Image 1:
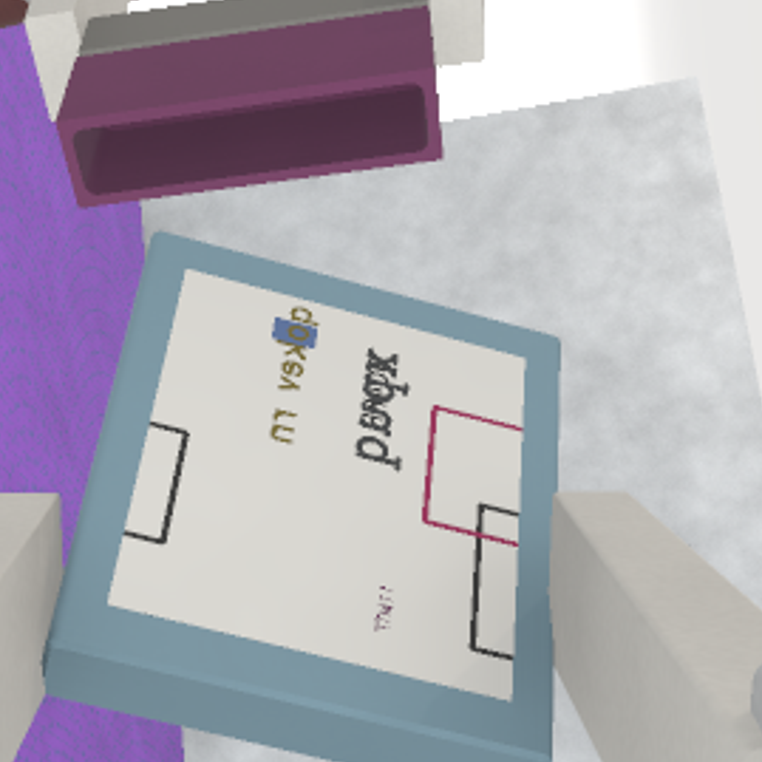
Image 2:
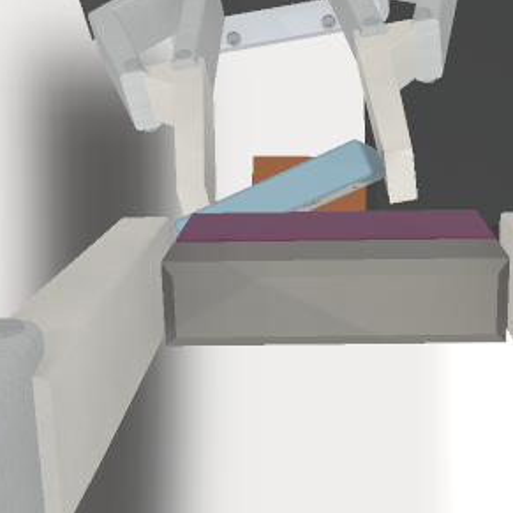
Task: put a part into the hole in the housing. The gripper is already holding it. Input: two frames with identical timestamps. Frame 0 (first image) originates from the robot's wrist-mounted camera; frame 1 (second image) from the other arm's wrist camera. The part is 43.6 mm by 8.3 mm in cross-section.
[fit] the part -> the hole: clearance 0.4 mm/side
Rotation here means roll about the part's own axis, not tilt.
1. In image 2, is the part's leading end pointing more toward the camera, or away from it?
Toward
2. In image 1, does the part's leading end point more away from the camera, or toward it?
Away
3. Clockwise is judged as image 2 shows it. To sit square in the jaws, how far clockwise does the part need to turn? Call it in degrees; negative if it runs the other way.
14
